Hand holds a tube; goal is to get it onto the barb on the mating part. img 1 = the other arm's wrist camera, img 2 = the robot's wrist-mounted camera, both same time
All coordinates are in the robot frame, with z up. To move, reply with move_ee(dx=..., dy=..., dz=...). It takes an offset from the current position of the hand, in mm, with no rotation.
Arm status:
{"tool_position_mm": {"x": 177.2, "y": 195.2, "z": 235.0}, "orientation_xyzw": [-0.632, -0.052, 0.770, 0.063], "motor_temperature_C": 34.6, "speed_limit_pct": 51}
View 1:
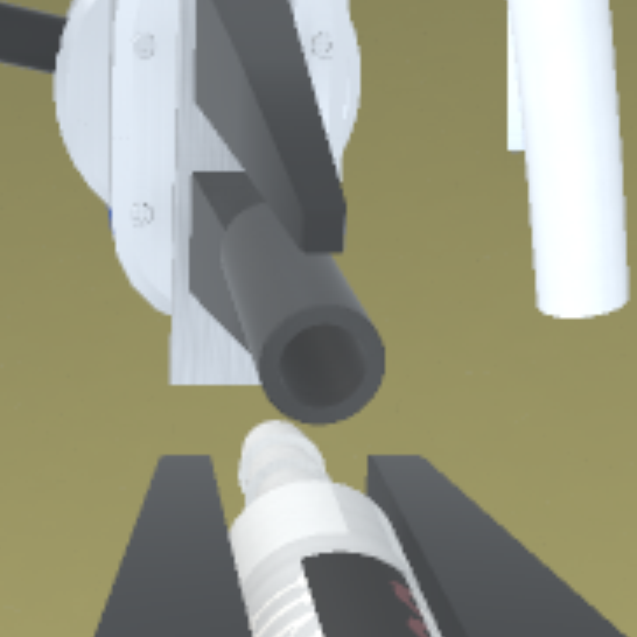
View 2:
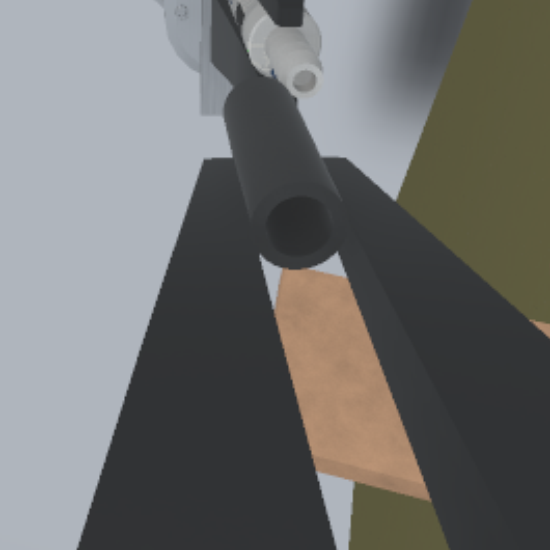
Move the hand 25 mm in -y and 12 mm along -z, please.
move_ee(dx=0.0, dy=-25.0, dz=-12.0)
